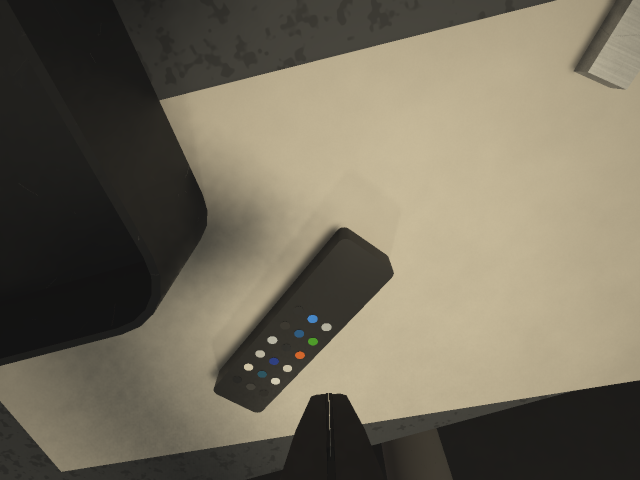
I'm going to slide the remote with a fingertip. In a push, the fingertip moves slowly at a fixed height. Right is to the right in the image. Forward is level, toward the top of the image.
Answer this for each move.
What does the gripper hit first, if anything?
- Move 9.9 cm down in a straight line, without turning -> Nothing
